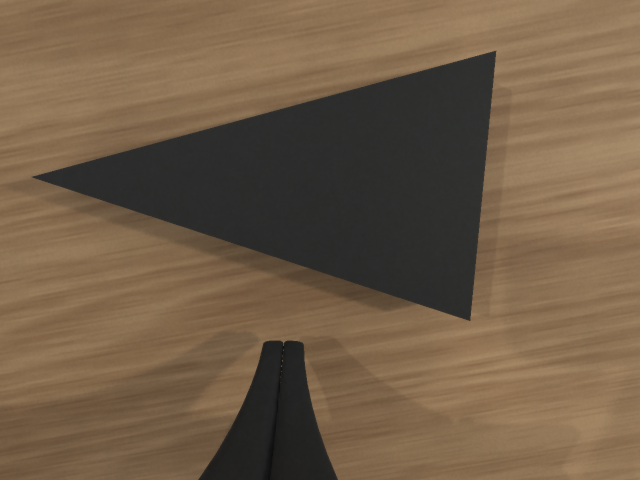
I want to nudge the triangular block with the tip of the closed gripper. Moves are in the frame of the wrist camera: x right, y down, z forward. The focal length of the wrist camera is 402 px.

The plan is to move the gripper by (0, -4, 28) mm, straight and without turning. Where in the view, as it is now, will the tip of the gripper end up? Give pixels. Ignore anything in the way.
(289, 313)

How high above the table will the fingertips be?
-13 mm

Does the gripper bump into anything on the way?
Yes.
